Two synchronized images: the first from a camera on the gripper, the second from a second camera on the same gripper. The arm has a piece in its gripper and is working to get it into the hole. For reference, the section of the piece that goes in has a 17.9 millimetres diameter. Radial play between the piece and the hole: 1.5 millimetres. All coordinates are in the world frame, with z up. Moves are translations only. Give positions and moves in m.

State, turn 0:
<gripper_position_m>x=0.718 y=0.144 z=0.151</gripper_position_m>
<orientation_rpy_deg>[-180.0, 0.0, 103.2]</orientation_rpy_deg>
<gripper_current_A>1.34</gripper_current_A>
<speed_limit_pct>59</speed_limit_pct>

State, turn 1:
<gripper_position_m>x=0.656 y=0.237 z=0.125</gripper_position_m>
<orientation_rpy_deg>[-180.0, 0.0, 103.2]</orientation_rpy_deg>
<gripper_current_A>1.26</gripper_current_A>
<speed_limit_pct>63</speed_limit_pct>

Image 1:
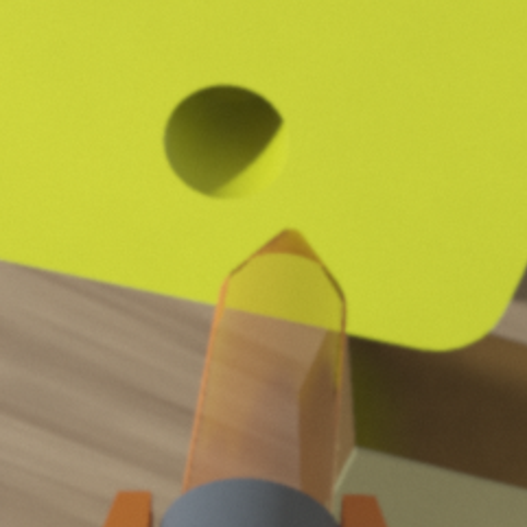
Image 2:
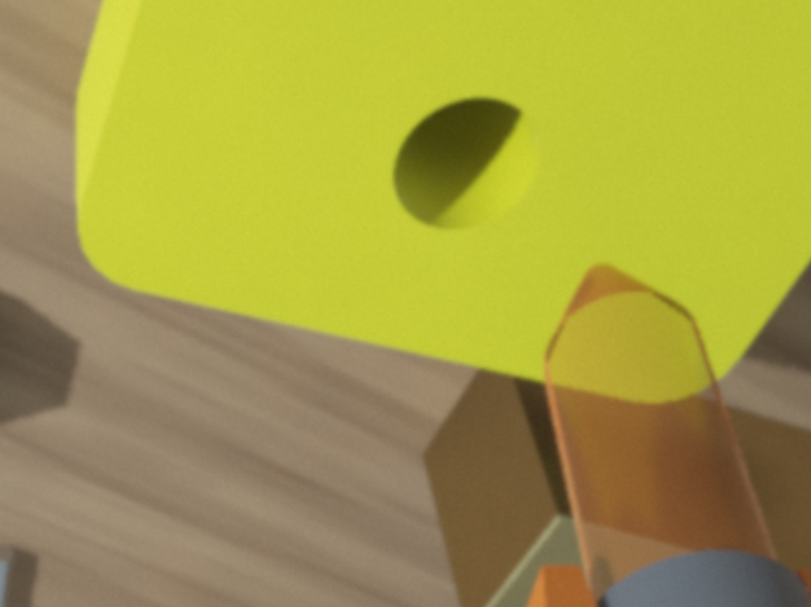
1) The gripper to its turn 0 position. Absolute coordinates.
x=0.718 y=0.144 z=0.151
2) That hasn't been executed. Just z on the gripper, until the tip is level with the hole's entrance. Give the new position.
x=0.656 y=0.237 z=0.091
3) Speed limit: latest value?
63%
